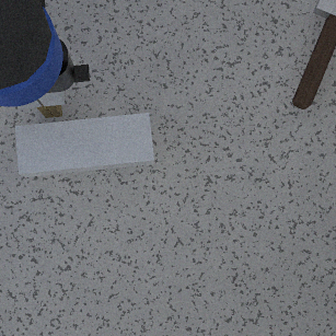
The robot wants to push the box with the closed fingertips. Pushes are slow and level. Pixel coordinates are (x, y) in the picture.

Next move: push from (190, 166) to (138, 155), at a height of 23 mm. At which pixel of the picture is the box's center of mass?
(86, 145)

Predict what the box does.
It slides along with almost no turn.
